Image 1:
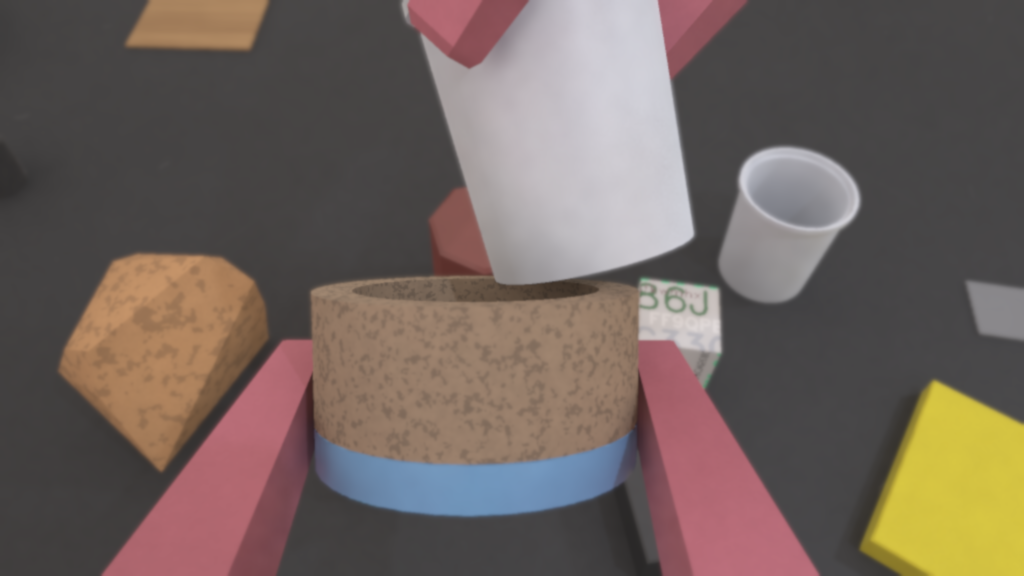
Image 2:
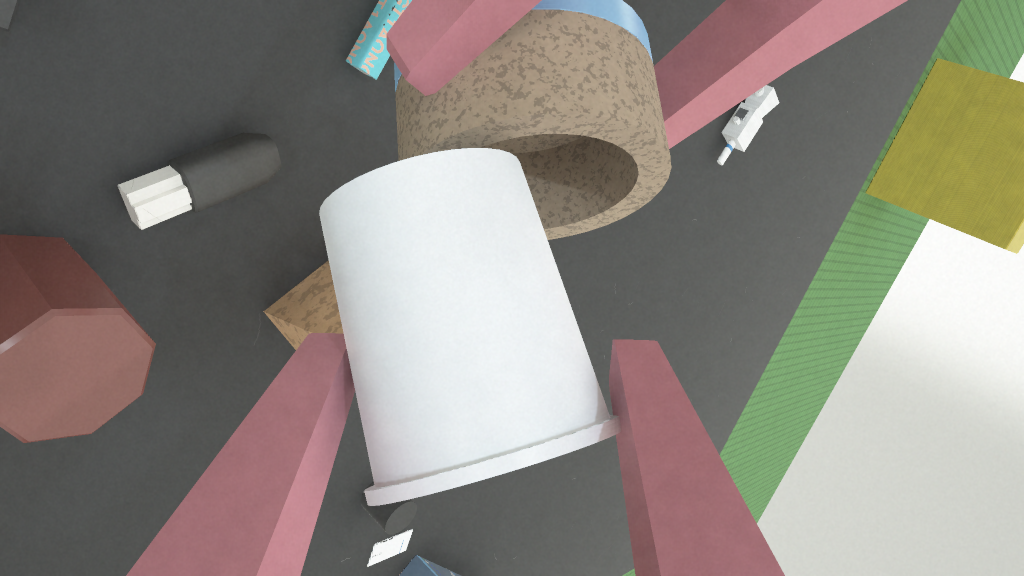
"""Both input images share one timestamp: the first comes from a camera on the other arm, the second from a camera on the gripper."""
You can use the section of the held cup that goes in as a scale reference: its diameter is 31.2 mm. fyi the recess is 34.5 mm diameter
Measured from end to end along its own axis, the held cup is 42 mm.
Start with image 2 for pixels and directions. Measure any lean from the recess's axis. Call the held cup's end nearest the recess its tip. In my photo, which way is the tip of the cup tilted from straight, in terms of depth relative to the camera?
Toward the camera
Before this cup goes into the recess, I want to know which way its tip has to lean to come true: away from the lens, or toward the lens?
Away from the lens
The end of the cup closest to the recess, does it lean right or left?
It leans left.
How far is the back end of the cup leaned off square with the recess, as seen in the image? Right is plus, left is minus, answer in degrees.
11°
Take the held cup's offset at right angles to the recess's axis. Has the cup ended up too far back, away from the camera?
No
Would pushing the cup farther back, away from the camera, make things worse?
No
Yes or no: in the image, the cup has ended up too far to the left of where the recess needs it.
Yes
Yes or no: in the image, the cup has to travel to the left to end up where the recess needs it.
No
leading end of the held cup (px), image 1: (592, 255)
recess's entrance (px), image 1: (476, 288)
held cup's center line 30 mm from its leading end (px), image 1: (547, 60)
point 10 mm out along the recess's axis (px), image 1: (476, 217)
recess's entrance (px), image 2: (535, 188)
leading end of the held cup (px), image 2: (422, 192)
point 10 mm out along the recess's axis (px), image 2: (542, 243)
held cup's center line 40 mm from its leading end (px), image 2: (493, 450)
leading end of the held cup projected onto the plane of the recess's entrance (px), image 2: (420, 168)
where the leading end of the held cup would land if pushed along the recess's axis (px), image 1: (592, 281)
